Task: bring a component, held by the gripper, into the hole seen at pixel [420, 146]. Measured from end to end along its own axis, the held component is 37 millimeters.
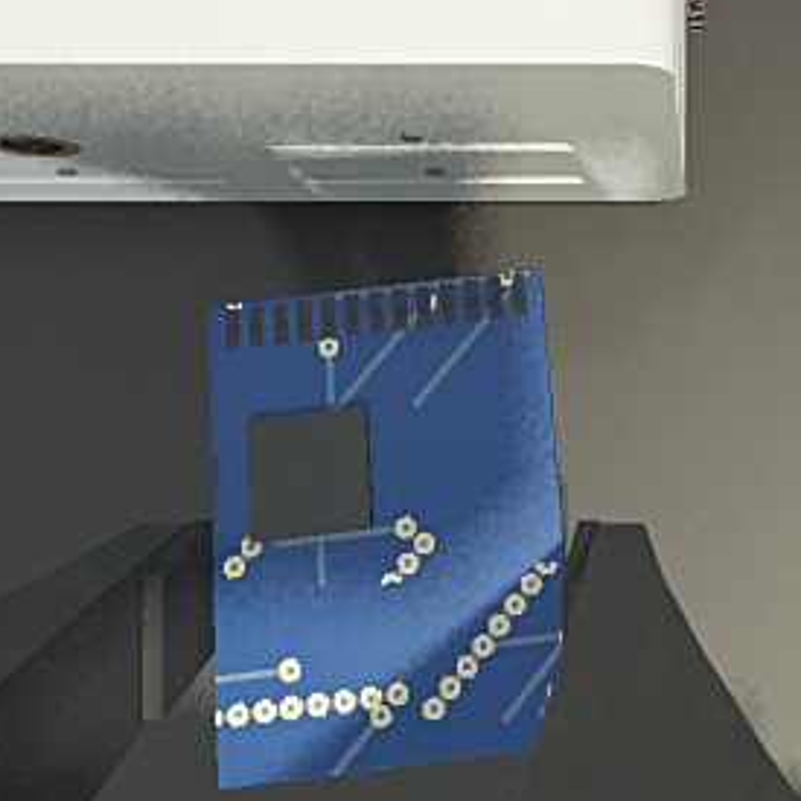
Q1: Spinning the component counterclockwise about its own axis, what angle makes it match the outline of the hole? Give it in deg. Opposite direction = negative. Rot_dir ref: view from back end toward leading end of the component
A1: 0
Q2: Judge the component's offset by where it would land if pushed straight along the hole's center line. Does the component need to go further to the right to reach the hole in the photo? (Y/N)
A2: Y
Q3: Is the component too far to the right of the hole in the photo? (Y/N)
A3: N
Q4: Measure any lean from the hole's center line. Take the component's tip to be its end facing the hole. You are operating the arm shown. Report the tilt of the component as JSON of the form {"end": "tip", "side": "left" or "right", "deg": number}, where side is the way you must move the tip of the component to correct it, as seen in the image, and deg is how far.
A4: {"end": "tip", "side": "right", "deg": 7}
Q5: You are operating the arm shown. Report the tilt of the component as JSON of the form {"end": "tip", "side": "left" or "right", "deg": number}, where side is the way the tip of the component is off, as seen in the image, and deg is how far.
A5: {"end": "tip", "side": "left", "deg": 7}
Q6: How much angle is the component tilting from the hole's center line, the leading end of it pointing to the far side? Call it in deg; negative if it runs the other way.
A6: 2
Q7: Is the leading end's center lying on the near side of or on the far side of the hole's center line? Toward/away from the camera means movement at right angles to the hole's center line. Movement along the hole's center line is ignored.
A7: near side
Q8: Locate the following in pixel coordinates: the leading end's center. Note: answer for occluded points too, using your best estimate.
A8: (375, 288)
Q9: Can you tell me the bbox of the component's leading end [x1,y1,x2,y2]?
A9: [207, 266, 541, 309]
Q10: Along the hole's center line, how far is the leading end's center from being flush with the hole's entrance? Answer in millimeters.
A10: 16.5 mm
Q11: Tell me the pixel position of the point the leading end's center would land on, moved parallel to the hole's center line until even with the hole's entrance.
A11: (388, 99)
